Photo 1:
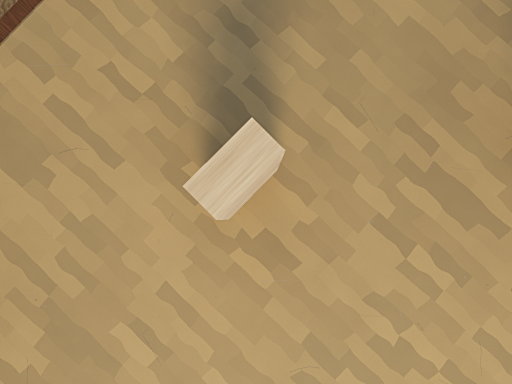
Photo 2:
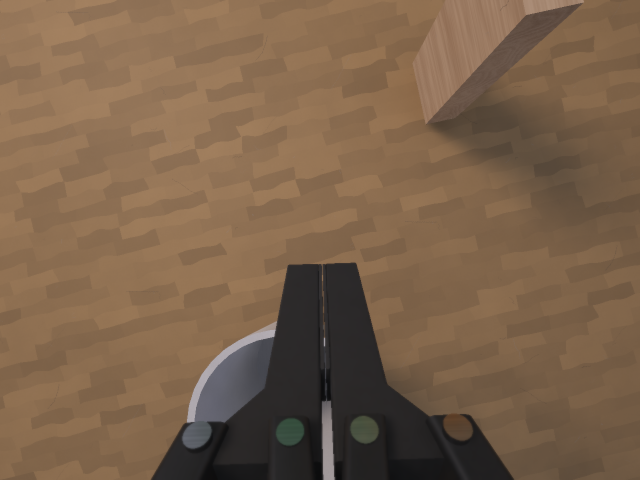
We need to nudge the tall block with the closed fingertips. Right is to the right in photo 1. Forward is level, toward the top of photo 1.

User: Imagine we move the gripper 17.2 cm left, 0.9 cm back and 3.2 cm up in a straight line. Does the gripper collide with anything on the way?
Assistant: No.
